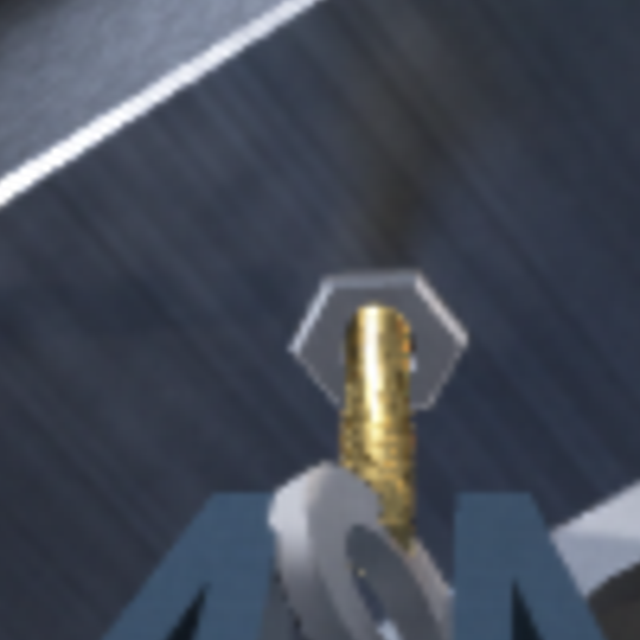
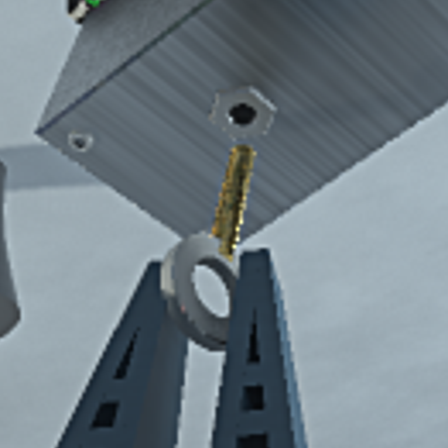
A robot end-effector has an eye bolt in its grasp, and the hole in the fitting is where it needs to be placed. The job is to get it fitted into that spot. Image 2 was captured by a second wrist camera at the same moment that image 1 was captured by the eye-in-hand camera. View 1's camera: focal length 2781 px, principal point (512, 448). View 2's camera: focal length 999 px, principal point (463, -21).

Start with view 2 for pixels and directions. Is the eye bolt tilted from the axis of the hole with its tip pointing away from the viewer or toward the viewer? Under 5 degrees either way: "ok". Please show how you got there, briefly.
If it were straight, the eye bolt would be seen about 42° from end-on
It's seen about 43° from end-on
Its rear end leans 43 - 42 = 1° away from the viewer, so its tip points toward the viewer
=> ok
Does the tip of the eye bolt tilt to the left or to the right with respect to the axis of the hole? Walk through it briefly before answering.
Tip at (243, 153)
30 mm back along its center line: (209, 301)
If it were straight, that would be at (217, 300)
The difference has a component of 8.1 px to the left
At about 7.44 px/mm, that's 8.1 / 7.44 = 1.1 mm
Its rear end leans asin(1.1 / 30) = 2° that way, so its tip points to the right
=> right
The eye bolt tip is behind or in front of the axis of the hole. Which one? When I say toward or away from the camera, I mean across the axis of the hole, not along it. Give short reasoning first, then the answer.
View 2: tip at (243, 153), hole at (242, 115)
View 1: tip at (377, 331), hole at (379, 348)
Let g be the gap along the axis, d the offset away from view 2's camera, and s the offset to the right in view 2
s ≈ 1.1 mm
In view 2 it looks 5.9 mm out along the axis: 0.64 g + 0.77 d = 5.9
In view 1 it looks -1.0 mm out along the axis: 0.53 g - 0.83 d - 0.2 s = -1.0
Solving: g = 4.6 mm, d = 3.9 mm
=> behind
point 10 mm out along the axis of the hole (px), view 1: (372, 436)
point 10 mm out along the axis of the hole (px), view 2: (235, 156)
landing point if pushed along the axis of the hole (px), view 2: (246, 134)
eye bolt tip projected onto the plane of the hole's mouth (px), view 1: (380, 293)
